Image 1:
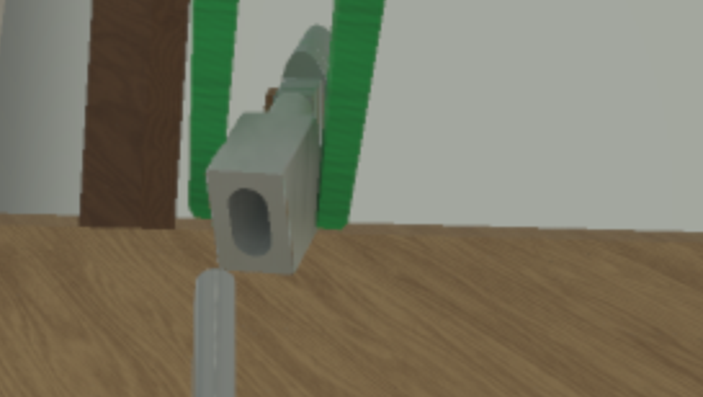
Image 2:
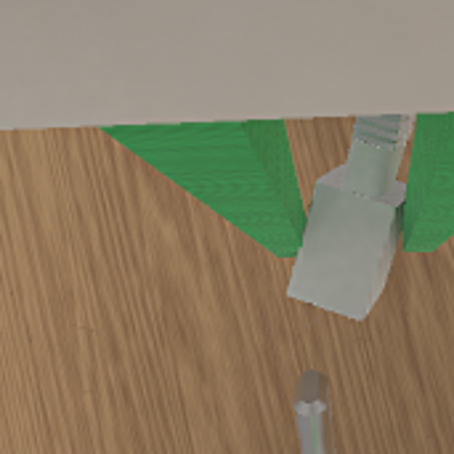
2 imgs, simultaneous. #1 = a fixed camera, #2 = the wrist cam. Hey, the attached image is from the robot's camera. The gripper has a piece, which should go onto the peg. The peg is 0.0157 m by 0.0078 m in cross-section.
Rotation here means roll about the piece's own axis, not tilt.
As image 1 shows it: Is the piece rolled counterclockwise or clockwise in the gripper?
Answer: Counterclockwise
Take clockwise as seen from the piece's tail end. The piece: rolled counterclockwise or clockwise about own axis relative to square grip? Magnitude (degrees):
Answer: 13 deg clockwise
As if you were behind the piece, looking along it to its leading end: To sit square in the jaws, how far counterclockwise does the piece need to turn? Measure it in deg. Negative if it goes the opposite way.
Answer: 13
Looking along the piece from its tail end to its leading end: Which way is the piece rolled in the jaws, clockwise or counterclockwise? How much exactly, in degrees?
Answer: 13 deg clockwise
